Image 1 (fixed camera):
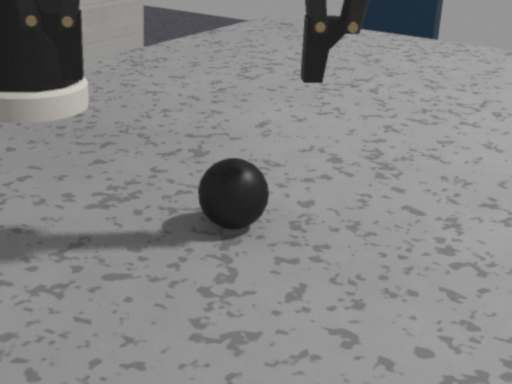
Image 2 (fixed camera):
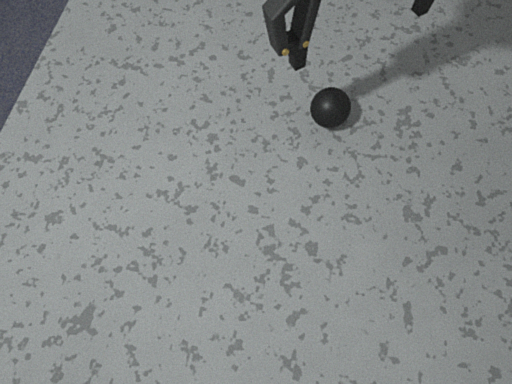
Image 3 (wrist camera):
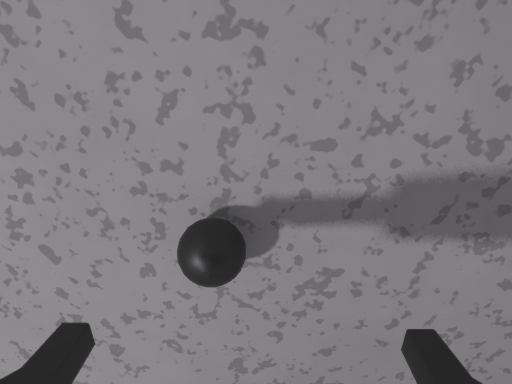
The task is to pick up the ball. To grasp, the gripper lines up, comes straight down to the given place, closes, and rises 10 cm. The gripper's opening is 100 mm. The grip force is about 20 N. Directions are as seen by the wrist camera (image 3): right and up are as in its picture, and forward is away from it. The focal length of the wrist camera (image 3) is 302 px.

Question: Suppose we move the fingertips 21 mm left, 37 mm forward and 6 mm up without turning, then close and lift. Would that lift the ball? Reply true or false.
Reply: false

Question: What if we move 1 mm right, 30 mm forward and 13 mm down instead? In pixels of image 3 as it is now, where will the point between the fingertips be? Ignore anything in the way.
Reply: (251, 334)

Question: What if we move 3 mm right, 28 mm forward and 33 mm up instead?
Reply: (255, 224)

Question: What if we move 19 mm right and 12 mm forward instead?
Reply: (299, 321)

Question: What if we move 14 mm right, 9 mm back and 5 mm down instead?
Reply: (293, 371)

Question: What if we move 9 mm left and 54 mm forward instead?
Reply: (232, 285)
